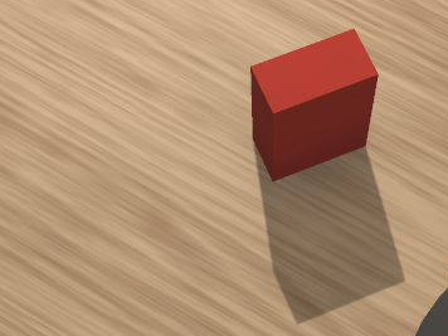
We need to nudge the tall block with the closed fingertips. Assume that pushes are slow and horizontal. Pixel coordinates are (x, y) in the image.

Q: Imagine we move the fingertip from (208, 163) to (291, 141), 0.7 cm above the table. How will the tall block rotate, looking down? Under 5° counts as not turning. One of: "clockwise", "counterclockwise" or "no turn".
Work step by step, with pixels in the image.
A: In the image, it goes mostly right.
The center of mass is at (311, 108). Projected to the push's height, it's at (309, 136).
The push's line passes through the center of mass.
Pushing right, through the center of mass, slides it with almost no turn.
Answer: no turn
